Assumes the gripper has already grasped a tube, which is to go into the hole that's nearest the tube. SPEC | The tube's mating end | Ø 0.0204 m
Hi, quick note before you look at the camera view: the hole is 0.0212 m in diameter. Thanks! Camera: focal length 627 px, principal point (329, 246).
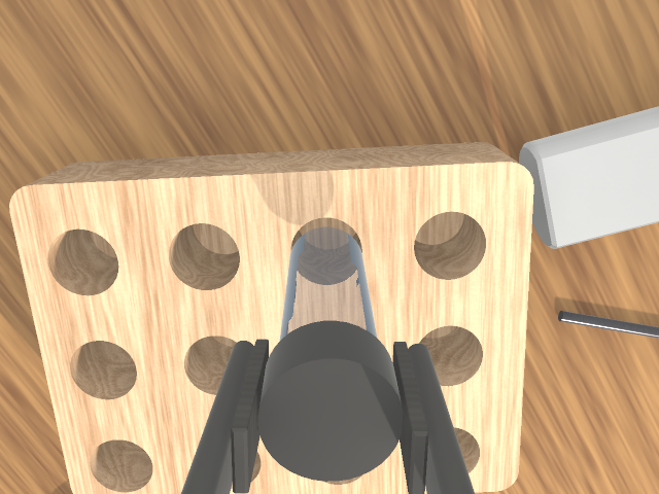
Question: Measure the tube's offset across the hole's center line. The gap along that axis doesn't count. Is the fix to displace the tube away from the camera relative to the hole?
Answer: Yes

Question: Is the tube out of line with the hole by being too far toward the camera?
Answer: Yes

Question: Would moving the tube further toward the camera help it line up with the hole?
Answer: No

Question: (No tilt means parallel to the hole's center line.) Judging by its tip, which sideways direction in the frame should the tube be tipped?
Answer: Right

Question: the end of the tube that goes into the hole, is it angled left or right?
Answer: left
